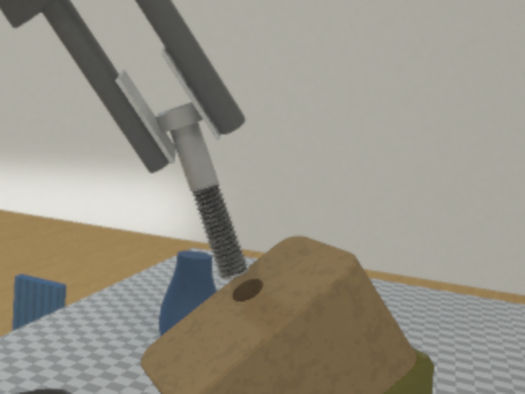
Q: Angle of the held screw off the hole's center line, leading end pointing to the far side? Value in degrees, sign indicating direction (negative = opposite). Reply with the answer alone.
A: -13
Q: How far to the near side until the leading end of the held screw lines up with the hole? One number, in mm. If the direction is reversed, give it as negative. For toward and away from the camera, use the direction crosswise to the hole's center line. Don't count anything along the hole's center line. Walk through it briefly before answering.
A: Leading end at [234, 273], hole at [247, 290]
Gap along the axis ≈ 8.6 mm
Pushed straight in, it lands at [245, 290]
Its miss has a component of 0.2 px to the far side
Scale that way ≈ 1.38 px/mm
Offset = 0.2 / 1.38 = 0.1 mm
=> 0.1
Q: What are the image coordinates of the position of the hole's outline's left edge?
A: [232, 298]
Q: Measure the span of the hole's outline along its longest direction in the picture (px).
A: 34 px
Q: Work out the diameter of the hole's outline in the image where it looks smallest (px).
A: 18 px
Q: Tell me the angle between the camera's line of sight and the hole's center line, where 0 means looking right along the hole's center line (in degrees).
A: 60°
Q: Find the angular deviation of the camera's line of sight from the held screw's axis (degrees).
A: 75°
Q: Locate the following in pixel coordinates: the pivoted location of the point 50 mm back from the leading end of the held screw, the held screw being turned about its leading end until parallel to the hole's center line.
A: [165, 171]
